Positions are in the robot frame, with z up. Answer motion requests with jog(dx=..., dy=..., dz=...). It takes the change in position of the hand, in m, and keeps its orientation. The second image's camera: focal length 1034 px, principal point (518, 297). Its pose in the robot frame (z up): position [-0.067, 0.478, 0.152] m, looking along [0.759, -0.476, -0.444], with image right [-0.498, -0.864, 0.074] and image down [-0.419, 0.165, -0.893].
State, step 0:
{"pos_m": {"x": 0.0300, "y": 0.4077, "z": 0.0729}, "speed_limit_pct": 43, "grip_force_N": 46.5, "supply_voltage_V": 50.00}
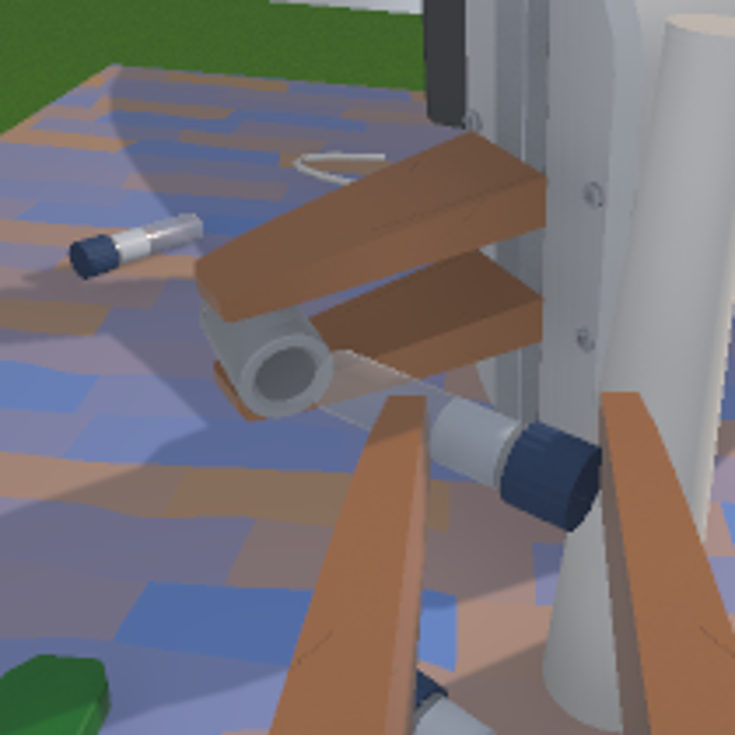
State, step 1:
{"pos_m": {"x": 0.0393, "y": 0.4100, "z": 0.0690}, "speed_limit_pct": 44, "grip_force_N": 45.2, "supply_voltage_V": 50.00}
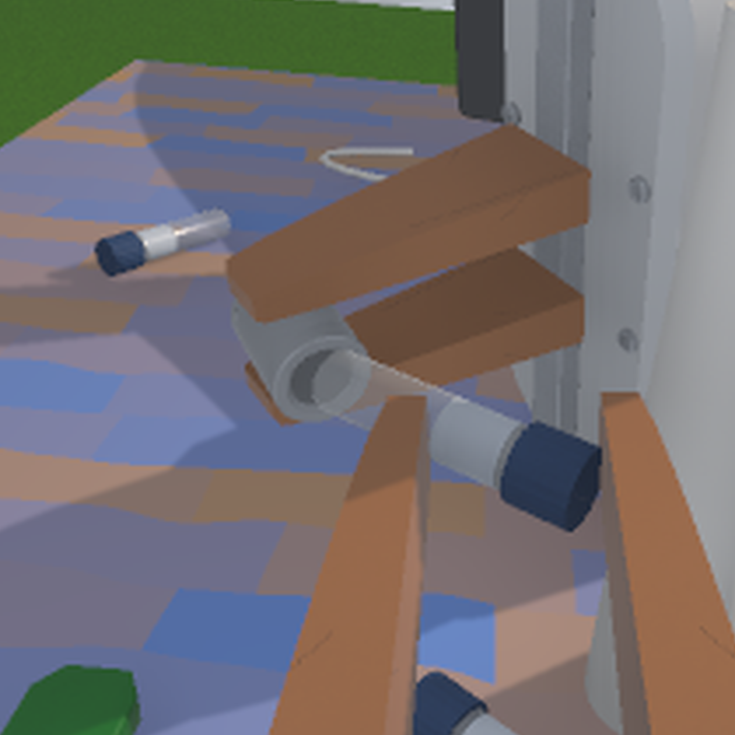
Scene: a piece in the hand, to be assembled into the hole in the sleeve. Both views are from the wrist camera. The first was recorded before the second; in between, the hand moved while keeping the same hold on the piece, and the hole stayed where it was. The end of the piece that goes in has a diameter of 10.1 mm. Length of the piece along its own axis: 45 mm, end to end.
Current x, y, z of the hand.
{"x": 0.0393, "y": 0.4100, "z": 0.0690}
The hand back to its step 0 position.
jog(dx=-0.0093, dy=-0.0023, dz=0.0039)
